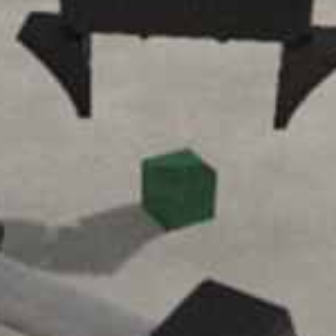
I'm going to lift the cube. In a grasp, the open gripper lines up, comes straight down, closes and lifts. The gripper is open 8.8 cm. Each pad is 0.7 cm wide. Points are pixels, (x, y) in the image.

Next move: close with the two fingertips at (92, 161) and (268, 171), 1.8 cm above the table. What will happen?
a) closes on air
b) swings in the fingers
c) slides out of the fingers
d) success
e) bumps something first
c
